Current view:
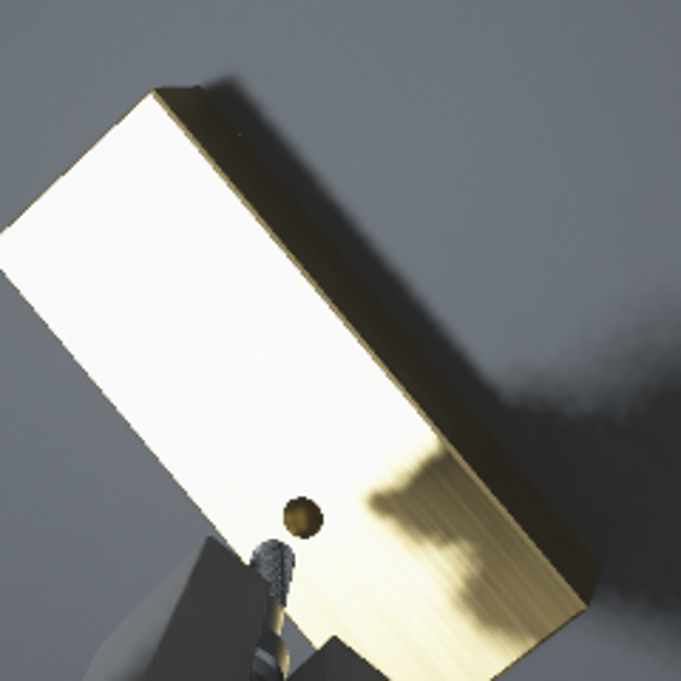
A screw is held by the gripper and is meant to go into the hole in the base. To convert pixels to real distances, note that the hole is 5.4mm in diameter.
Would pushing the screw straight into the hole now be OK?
Not yet. Tilt the screw's back end 11° to the left and 10° toward the top of the picture, pivoting on its tip. Move the screw 3.0 mm to the left and 1.7 mm toward the bottom of the picture. Then push it straight in.
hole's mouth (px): [302, 517]
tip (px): [273, 558]
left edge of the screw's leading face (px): [251, 558]
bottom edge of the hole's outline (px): [302, 539]
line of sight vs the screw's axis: 29°
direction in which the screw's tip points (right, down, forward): [0.00, -0.30, 0.95]
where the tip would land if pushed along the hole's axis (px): [326, 505]
